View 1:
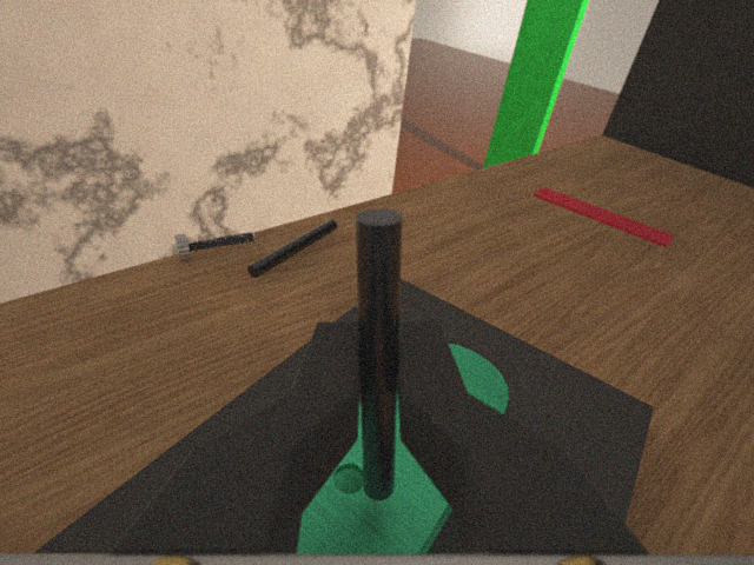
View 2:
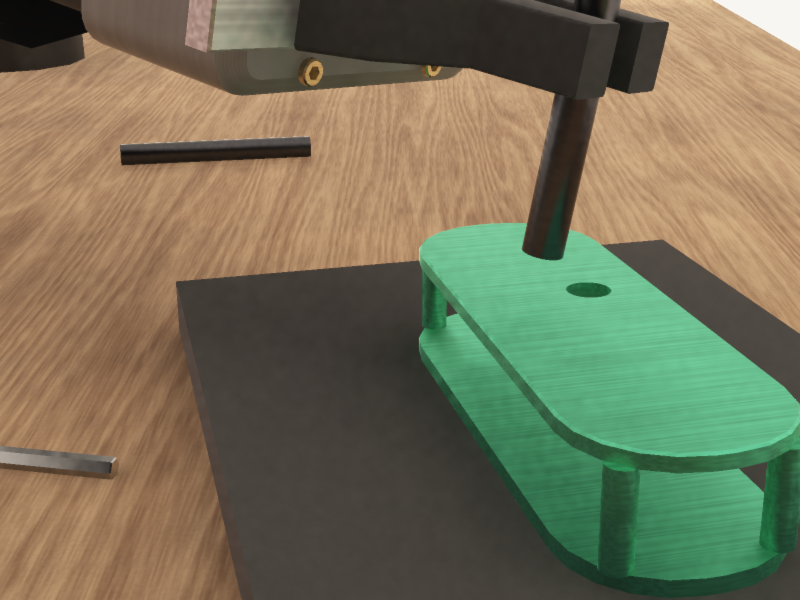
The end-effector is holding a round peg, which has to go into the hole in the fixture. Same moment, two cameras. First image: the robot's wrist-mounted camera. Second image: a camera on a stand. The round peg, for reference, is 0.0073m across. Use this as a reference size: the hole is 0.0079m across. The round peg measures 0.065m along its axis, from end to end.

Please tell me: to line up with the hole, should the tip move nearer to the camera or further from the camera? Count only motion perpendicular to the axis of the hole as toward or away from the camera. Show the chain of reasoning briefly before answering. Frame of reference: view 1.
View 1: tip at (378, 486), hole at (349, 478)
View 2: tip at (542, 252), hole at (588, 289)
Let g be the gap along the axis, d the offset away from view 1's camera, and s the offset to the right in view 1
s ≈ 7.3 mm
In view 1 it looks -1.0 mm out along the axis: 0.46 g + 0.88 d - 0.06 s = -1.0
In view 2 it looks 6.0 mm out along the axis: 0.94 g - 0.21 d - 0.27 s = 6.0
Solving: g = 7.5 mm, d = -4.5 mm
=> Further

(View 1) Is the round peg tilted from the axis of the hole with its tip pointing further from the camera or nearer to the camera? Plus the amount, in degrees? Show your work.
If it were straight, the round peg would be seen about 27° from end-on
It's seen about 35° from end-on
Its upper end leans 35 - 27 = 8° further from the camera, so its tip points nearer to the camera
=> Nearer, 8 deg

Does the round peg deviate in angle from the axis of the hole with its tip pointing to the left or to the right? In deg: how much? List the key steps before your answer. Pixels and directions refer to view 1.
Tip at (378, 486)
50 mm back along its center line: (378, 302)
If it were straight, that would be at (409, 329)
The difference has a component of 34.4 px to the left
At about 6.08 px/mm, that's 34.4 / 6.08 = 5.7 mm
Its upper end leans asin(5.7 / 50) = 7° that way, so its tip points to the right
=> Right, 7 deg
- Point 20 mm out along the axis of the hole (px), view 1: (354, 432)
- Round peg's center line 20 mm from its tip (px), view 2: (567, 140)
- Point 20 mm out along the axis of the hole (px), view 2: (593, 178)
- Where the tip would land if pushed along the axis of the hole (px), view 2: (541, 293)
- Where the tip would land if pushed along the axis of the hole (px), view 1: (375, 501)
